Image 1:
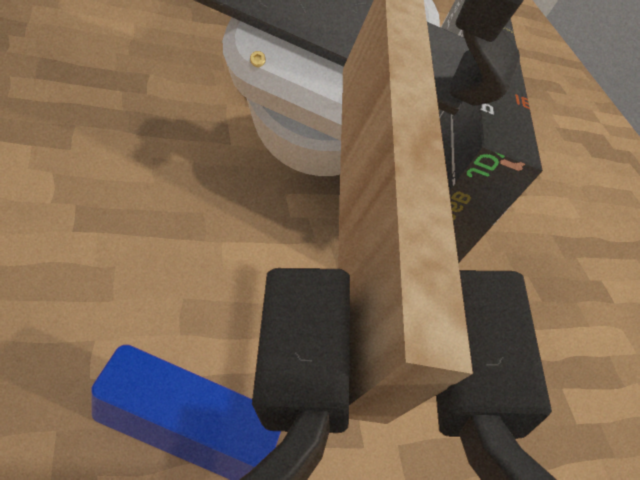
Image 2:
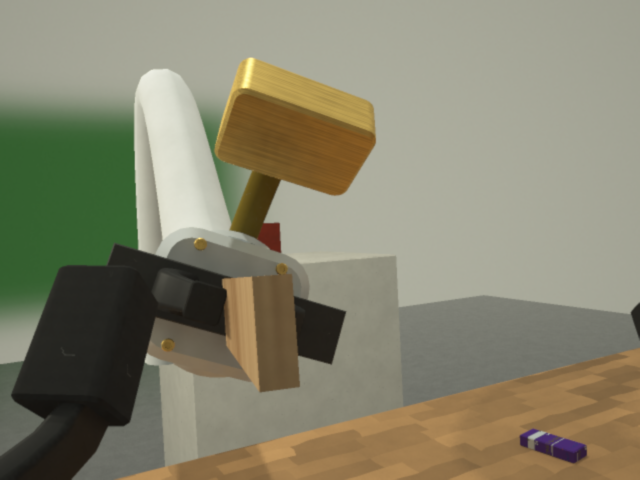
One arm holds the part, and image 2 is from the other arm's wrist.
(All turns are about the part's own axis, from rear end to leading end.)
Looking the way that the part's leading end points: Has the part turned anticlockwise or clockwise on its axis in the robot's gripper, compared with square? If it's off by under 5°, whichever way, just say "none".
clockwise
